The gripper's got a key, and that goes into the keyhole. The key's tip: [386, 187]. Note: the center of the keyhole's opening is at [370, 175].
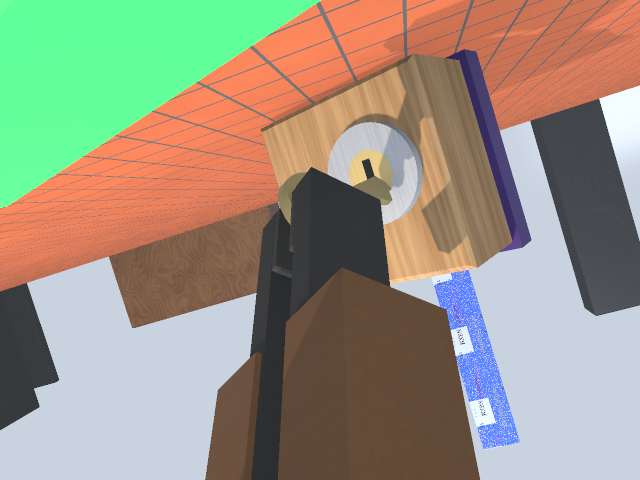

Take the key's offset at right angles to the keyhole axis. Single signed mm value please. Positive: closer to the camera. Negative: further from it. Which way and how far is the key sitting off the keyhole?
4.6
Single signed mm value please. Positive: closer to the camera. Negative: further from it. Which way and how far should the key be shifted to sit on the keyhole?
-4.6
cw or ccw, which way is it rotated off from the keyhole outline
ccw
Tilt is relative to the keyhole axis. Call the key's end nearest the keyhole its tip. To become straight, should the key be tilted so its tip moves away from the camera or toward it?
It should be tilted so its tip moves toward the camera.
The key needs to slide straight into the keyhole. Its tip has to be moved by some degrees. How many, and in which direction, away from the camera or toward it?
10.6 degrees, toward the camera.
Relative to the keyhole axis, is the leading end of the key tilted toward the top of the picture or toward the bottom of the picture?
Up
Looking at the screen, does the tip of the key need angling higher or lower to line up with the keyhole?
Lower
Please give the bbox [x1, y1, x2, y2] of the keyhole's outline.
[361, 158, 378, 191]
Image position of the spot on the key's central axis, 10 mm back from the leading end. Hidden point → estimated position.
[375, 193]
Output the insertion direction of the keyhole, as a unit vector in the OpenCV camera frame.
[0.58, -0.21, 0.79]
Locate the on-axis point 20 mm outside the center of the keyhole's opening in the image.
[332, 183]
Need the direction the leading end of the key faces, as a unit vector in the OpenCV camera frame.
[0.41, -0.25, 0.88]
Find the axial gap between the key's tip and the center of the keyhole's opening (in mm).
0.5
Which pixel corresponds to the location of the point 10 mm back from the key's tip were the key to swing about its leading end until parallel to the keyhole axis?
[369, 192]
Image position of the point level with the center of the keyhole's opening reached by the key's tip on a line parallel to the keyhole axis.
[387, 187]
